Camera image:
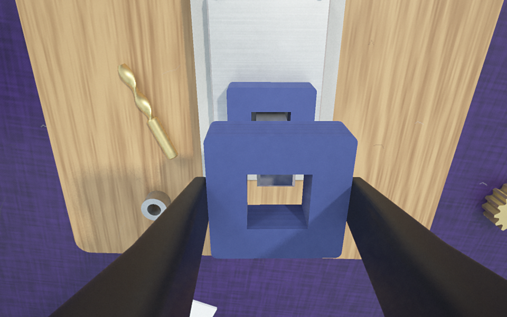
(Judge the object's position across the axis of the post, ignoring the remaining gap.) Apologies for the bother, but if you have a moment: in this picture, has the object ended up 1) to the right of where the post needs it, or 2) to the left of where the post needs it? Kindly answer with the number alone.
2
